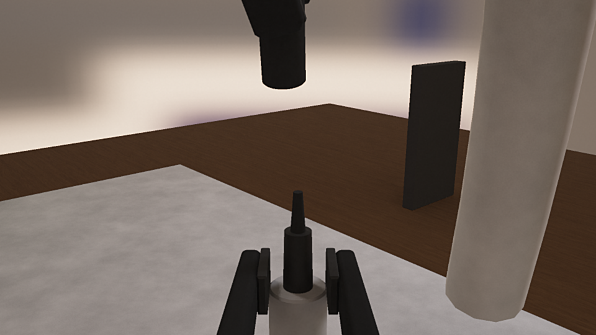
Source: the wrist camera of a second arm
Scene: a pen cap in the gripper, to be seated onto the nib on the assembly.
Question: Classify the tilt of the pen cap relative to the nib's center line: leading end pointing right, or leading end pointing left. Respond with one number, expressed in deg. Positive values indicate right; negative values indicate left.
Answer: 2
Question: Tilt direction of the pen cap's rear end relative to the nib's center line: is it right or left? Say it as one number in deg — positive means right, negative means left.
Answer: -2
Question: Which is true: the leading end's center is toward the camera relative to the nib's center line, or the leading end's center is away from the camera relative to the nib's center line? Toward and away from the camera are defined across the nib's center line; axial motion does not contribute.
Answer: away
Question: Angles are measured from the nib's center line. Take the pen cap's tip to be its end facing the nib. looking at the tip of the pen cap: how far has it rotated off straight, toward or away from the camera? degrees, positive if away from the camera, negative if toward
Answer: +15°
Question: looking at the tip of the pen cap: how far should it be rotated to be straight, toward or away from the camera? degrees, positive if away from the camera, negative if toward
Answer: -15°
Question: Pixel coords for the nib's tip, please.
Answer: (298, 191)
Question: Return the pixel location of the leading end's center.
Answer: (284, 81)
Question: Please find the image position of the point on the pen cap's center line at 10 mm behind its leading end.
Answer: (282, 39)
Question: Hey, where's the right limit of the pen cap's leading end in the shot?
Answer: (306, 80)
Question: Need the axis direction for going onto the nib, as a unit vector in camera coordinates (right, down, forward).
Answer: [0.00, 0.96, 0.29]
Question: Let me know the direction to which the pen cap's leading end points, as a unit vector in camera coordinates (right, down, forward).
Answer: [0.03, 0.85, 0.53]
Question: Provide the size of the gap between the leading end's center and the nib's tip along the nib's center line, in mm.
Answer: 26.1
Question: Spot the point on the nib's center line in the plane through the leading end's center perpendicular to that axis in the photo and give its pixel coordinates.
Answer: (298, 83)
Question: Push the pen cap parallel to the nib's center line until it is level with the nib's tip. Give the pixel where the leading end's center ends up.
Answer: (284, 187)
